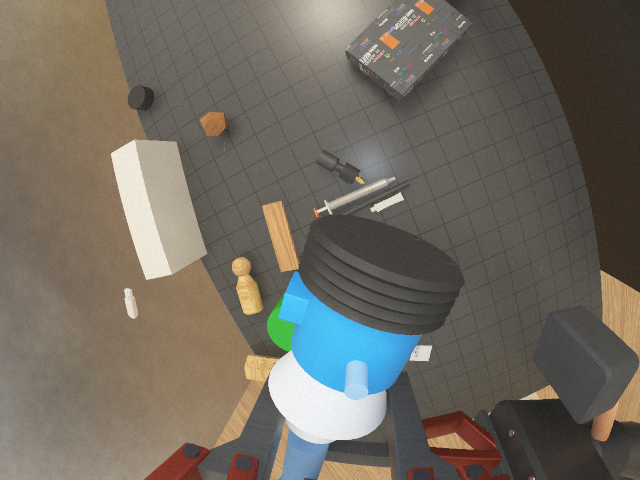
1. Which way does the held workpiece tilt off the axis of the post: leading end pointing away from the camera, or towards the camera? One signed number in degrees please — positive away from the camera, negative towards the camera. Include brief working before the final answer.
Leading end at (315, 418)
50 mm back along its center line: (360, 321)
If it were straight, that would be at (339, 314)
The difference has a component of 2.3 px towards the camera
At about 1.66 px/mm, that's 2.3 / 1.66 = 1.4 mm
Its rear end leans asin(1.4 / 50) = 2° that way, so its leading end points away from the camera
Final answer: 2

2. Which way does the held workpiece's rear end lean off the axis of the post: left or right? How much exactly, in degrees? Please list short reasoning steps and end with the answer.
Leading end at (315, 418)
50 mm back along its center line: (360, 321)
If it were straight, that would be at (339, 314)
The difference has a component of 21.7 px right
At about 3.29 px/mm, that's 21.7 / 3.29 = 6.6 mm
Its rear end leans asin(6.6 / 50) = 8° that way, so its leading end points left
Final answer: 8° right

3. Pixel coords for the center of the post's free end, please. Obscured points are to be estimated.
(309, 436)

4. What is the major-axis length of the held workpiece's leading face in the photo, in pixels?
63

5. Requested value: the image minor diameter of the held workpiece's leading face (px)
47

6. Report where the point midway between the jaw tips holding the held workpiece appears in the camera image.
(339, 378)

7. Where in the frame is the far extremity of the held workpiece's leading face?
(321, 396)

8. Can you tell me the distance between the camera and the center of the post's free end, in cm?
13.7 cm

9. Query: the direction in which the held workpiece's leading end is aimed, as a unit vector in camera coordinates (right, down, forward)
[-0.27, 0.90, 0.33]

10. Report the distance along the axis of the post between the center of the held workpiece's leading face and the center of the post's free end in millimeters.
13.6 mm

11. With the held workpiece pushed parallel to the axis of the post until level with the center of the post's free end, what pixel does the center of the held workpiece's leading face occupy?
(311, 437)
